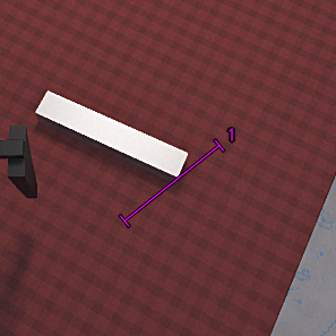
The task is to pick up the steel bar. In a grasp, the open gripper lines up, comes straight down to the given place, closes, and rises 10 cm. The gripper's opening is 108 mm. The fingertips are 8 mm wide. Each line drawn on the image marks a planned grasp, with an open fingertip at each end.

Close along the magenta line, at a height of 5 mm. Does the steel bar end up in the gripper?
No.
